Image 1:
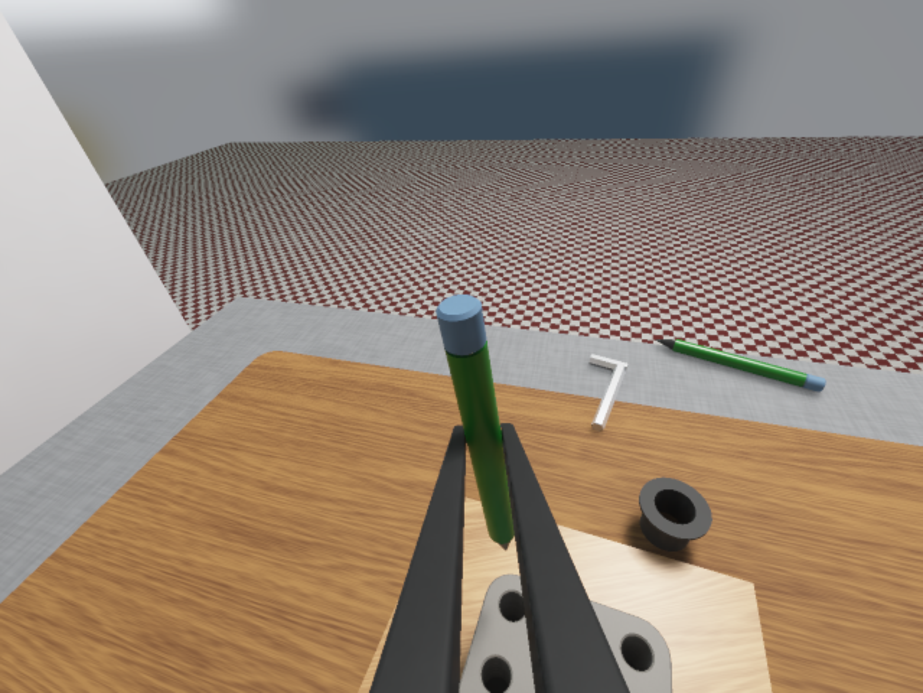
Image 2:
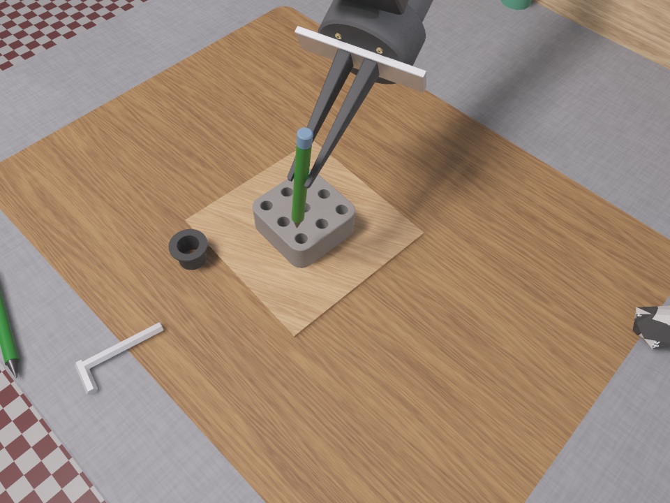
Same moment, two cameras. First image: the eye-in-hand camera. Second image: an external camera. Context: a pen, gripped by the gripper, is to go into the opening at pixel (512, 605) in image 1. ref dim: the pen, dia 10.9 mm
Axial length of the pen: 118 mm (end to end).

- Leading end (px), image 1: [505, 549]
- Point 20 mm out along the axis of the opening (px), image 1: [513, 586]
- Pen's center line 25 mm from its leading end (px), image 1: [499, 517]
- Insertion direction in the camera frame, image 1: [0.07, 0.78, 0.62]
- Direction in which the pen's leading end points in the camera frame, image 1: [0.16, 0.78, 0.60]
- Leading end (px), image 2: [296, 227]
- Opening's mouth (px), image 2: [301, 238]
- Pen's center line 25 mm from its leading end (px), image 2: [298, 211]
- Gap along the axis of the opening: 29.9 mm
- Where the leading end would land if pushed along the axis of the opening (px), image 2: [297, 247]
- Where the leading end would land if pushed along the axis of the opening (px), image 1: [505, 580]
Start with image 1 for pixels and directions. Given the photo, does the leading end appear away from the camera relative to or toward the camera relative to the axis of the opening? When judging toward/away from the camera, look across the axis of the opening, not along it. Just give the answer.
Away
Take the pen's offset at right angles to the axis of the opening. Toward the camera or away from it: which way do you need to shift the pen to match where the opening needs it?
Toward
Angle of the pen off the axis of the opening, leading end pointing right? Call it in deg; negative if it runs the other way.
5.4
